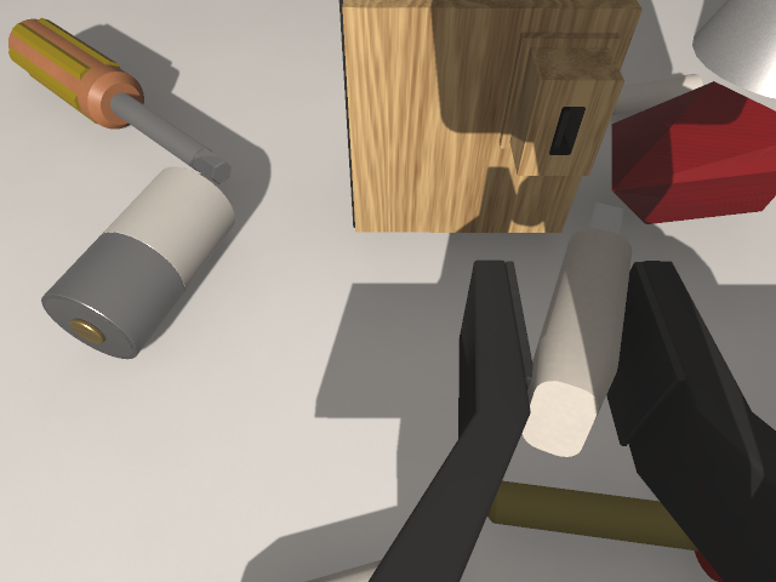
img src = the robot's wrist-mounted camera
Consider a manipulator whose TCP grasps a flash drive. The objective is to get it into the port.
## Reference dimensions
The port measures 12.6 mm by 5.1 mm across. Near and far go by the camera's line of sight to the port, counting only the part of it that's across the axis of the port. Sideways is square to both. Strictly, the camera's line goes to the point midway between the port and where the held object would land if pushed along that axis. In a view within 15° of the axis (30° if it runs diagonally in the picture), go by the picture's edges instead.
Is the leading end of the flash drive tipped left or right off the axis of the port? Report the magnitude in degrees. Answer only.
13 degrees right

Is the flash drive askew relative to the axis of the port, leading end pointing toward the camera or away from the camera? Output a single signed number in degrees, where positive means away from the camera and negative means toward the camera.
+24

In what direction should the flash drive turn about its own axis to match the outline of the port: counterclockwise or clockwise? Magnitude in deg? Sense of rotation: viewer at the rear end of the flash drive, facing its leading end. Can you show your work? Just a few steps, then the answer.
Across its leading end, its midline runs from [586, 232] to [612, 238]
Matched to the port, that would run from [586, 232] to [612, 238]
So it's rolled about 0°
=> 0 degrees

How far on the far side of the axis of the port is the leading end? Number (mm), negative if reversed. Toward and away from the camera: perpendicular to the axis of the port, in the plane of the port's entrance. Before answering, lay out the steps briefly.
Leading end at [599, 235], port at [566, 131]
Gap along the axis ≈ 35.6 mm
Pushed straight in, it lands at [560, 115]
Its miss has a component of 17.7 px toward the camera
Scale that way ≈ 3.67 px/mm
Offset = 17.7 / 3.67 = 4.8 mm
=> -4.8
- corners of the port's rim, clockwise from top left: [562, 106], [586, 106], [570, 155], [548, 155]
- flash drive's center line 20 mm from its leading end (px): [585, 299]
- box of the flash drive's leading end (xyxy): [577, 201, 623, 267]
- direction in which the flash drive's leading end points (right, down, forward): [0.39, -0.55, 0.74]
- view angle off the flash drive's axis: 28 degrees
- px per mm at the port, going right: 4.9
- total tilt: 27 degrees
